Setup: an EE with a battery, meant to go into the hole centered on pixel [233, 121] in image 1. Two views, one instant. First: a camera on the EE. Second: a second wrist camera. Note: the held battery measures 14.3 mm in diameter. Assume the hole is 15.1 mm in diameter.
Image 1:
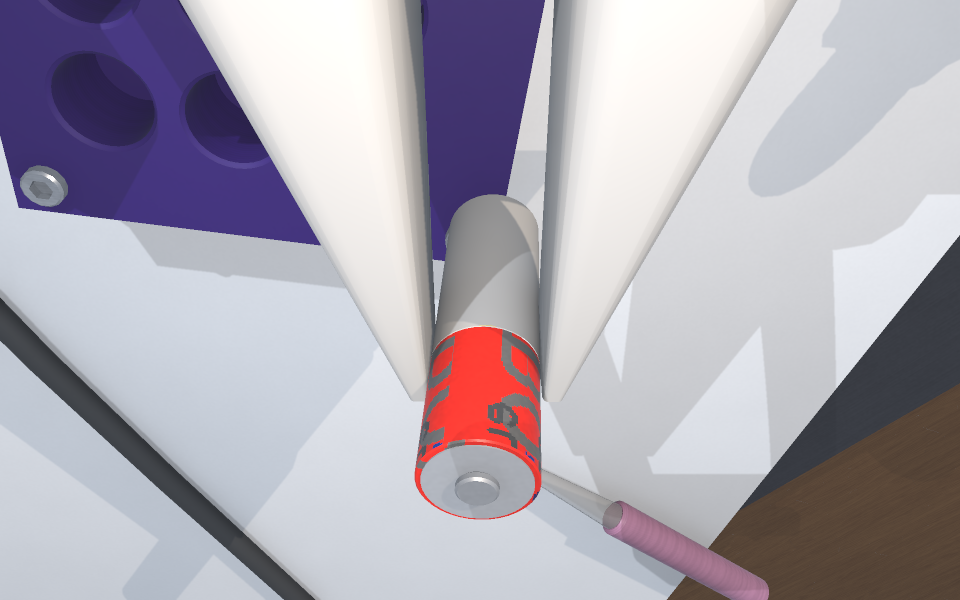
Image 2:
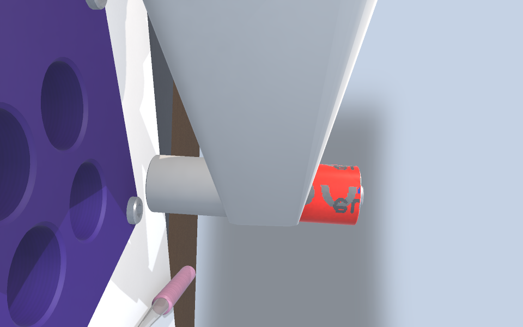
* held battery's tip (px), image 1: (494, 231)
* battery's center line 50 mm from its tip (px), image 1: (477, 484)
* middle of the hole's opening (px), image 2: (40, 274)
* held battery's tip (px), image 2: (154, 183)
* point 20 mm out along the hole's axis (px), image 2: (168, 279)
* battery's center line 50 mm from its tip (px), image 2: (356, 195)
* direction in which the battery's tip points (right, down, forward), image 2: [-1.00, -0.06, 0.07]
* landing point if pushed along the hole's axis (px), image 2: (132, 182)
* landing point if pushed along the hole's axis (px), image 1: (493, 212)
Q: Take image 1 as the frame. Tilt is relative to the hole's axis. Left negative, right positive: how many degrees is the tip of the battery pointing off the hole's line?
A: 2.2°
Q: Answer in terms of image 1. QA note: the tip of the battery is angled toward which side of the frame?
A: Right
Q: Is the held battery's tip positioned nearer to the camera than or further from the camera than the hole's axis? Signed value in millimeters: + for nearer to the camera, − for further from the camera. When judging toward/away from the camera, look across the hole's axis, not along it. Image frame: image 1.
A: -4.4
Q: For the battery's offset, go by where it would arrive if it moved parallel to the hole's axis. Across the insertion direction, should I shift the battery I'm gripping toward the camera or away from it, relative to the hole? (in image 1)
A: I should shift it toward the camera.
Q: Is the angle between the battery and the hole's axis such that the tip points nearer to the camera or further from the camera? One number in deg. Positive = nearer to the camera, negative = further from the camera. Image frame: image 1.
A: 1.0
